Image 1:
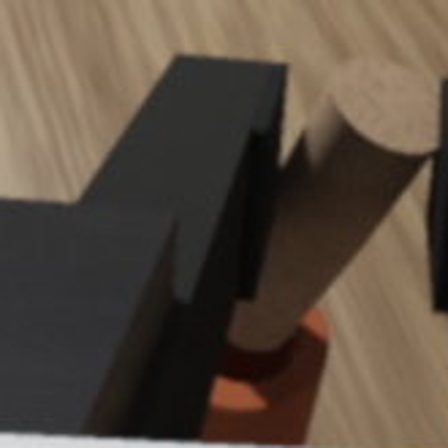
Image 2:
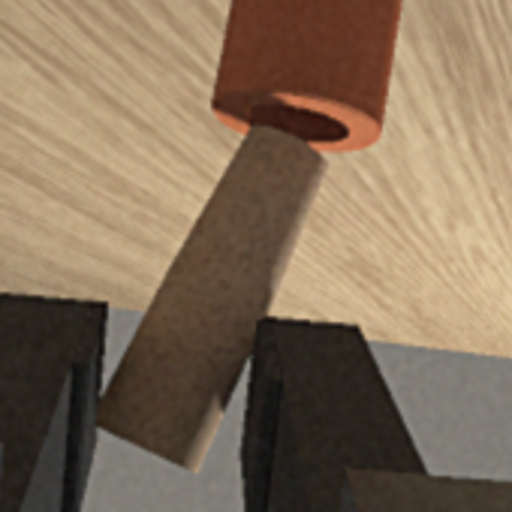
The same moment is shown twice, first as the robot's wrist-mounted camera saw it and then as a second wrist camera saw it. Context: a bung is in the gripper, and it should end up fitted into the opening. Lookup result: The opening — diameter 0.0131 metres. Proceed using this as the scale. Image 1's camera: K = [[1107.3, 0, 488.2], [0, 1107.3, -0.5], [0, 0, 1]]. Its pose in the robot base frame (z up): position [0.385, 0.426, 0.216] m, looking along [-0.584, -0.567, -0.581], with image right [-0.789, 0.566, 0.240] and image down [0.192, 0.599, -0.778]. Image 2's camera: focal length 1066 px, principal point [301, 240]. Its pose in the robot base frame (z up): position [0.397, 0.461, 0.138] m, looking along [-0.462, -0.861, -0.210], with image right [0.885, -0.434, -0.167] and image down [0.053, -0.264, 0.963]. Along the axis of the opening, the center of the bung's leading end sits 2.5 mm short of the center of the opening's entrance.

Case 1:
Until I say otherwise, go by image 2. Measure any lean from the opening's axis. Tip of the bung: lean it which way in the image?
Left
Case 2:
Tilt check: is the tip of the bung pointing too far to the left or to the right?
right
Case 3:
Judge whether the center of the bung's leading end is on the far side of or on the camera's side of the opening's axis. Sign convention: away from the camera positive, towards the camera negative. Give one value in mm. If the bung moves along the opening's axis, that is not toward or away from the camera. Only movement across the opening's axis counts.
1.6
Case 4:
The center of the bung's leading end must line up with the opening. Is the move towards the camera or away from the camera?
Towards
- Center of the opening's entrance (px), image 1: [247, 336]
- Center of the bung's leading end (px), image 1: [252, 313]
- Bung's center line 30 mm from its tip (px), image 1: [357, 154]
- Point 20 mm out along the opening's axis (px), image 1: [267, 228]
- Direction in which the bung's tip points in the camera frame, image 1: [-0.49, 0.71, 0.51]
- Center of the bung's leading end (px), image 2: [288, 148]
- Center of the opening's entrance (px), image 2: [295, 124]
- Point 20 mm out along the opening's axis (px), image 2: [265, 290]
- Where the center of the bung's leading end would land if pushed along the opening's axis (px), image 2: [292, 128]
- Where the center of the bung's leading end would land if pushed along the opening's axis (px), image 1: [250, 325]
